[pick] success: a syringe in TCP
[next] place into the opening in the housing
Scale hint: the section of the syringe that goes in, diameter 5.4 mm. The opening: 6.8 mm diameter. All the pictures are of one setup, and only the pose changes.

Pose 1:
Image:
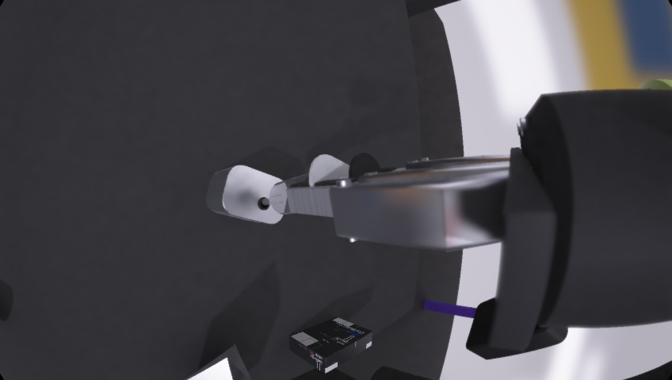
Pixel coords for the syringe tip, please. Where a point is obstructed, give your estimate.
(264, 202)

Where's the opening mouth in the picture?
(264, 203)

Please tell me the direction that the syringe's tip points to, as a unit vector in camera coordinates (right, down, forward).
[-0.73, 0.14, 0.67]

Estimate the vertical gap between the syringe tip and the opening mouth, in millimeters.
0.4 mm

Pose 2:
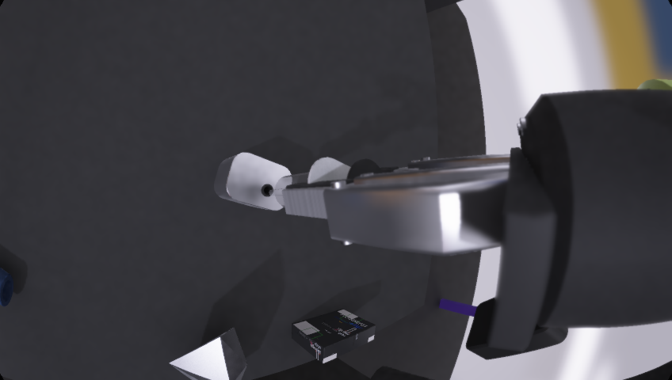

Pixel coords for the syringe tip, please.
(271, 192)

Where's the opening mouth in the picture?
(267, 190)

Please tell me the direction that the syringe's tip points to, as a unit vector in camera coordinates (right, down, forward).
[-0.68, 0.03, 0.73]

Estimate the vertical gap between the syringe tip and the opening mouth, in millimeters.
2.7 mm

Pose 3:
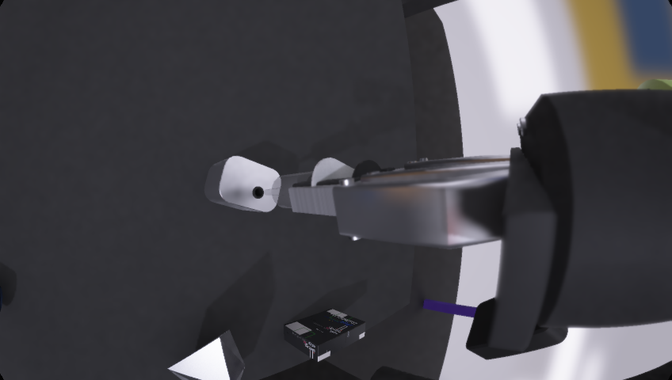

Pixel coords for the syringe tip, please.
(266, 192)

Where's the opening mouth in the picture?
(258, 192)

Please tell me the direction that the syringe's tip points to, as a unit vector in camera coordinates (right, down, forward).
[-0.73, 0.03, 0.68]

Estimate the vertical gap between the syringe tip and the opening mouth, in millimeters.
11.9 mm

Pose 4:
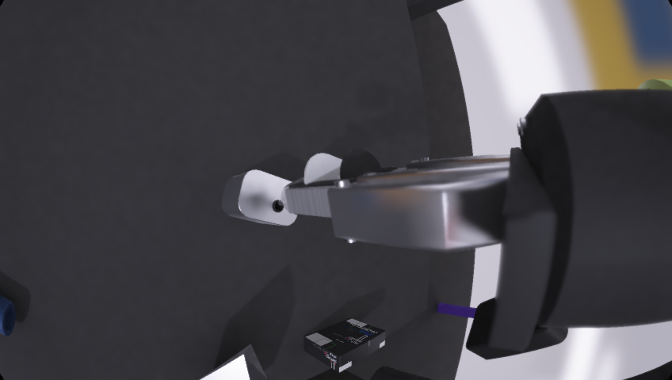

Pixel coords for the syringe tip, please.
(280, 202)

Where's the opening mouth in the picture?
(278, 206)

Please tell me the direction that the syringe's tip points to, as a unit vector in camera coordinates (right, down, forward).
[-0.59, 0.17, 0.79]

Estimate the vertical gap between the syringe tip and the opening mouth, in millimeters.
1.8 mm

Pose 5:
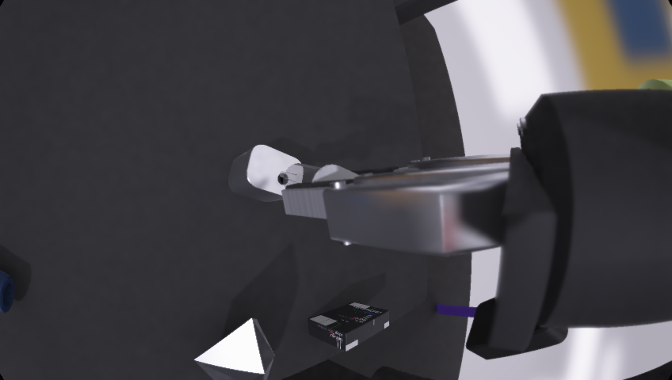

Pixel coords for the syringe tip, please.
(282, 173)

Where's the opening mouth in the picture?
(283, 178)

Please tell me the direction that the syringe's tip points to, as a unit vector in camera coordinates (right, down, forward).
[-0.60, -0.19, 0.77]

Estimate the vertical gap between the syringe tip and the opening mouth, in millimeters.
10.6 mm

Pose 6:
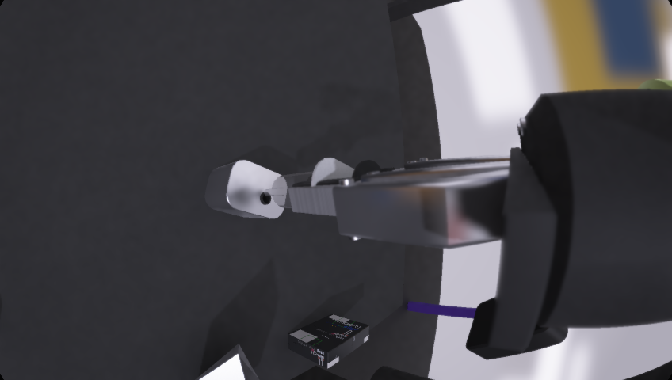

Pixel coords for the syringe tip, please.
(266, 192)

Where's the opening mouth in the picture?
(266, 198)

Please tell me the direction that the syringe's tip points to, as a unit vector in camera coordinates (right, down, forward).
[-0.73, 0.03, 0.68]

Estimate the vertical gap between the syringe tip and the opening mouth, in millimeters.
1.7 mm

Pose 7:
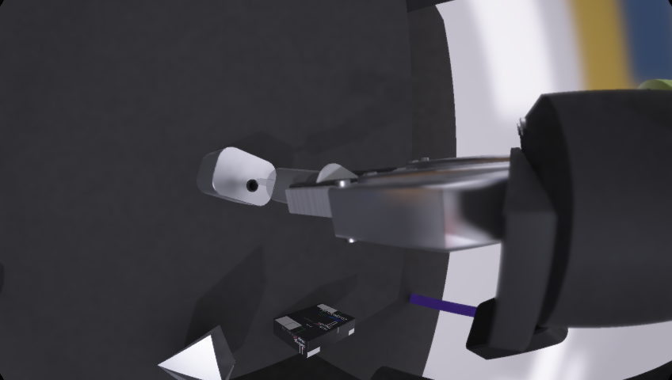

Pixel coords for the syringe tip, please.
(258, 181)

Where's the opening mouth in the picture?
(253, 185)

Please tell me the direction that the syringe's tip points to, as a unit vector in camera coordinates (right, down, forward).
[-0.79, -0.11, 0.61]

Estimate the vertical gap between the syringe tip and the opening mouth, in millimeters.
9.4 mm

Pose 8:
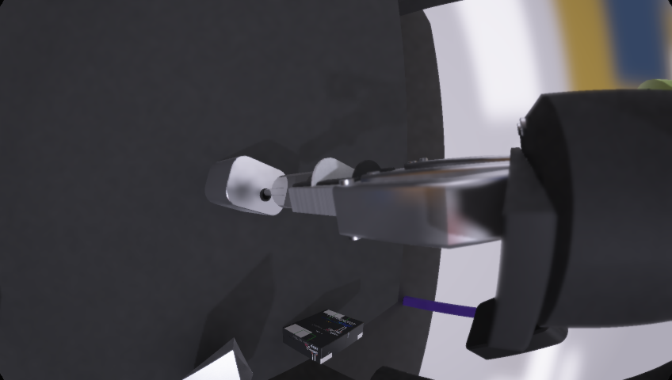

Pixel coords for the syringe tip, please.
(266, 192)

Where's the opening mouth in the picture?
(266, 195)

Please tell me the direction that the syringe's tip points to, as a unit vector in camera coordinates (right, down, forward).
[-0.73, 0.03, 0.68]

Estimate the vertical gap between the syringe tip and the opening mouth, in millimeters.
0.3 mm
